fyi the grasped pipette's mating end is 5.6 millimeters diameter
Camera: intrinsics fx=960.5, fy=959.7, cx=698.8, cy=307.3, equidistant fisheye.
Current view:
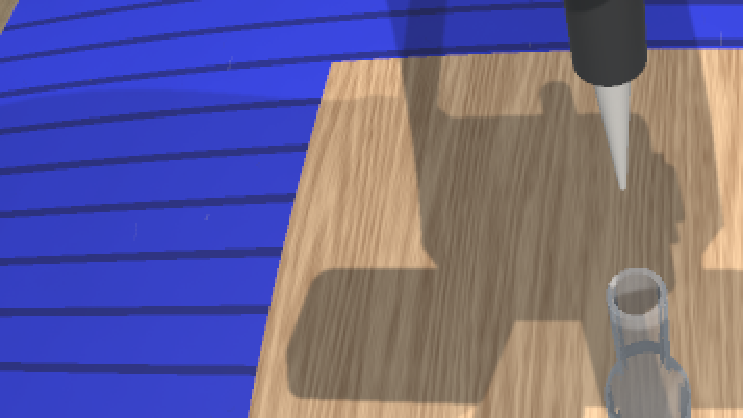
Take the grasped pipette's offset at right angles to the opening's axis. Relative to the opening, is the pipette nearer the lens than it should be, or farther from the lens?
Nearer
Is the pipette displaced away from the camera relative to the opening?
No
